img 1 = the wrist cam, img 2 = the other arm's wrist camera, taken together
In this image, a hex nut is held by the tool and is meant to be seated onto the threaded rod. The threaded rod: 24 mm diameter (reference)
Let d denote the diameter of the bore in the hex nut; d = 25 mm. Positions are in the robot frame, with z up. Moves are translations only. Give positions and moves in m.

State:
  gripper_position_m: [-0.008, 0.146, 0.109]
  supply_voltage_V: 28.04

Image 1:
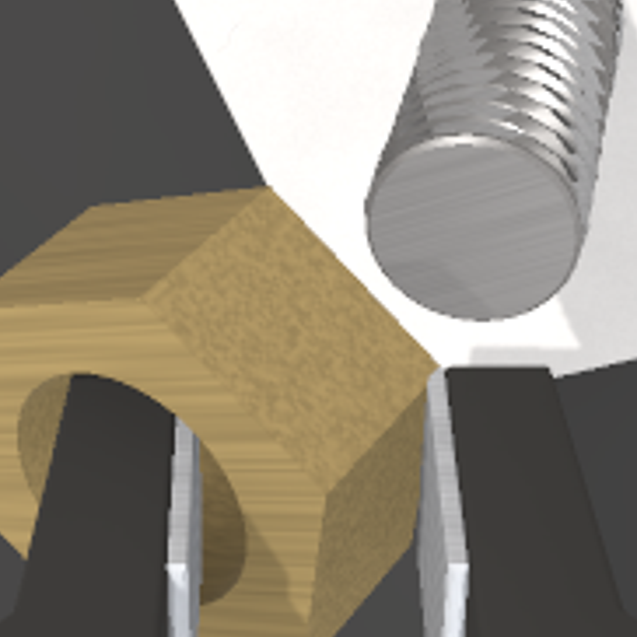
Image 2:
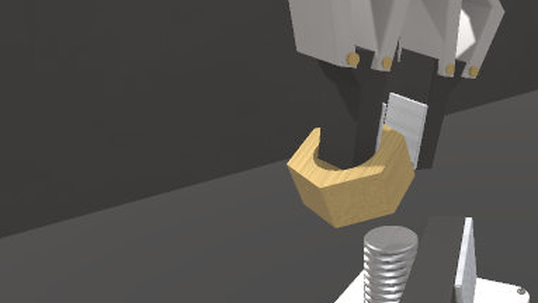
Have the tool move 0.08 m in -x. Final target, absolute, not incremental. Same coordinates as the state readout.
[-0.088, 0.146, 0.109]
